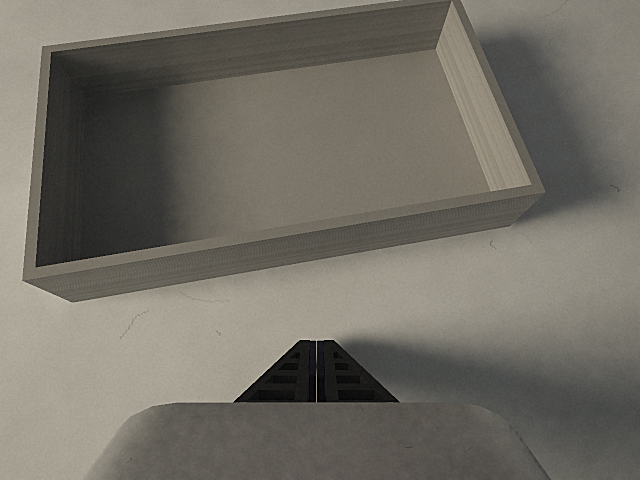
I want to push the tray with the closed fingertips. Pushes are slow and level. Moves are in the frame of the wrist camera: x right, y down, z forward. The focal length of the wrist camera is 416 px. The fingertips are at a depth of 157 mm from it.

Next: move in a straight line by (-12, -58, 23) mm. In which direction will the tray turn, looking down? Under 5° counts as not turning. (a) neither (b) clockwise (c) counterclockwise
a

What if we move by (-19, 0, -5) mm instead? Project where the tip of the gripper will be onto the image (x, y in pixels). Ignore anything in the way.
(263, 359)

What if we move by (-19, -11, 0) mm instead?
(267, 327)

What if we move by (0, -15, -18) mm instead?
(316, 325)

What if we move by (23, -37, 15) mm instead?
(372, 255)
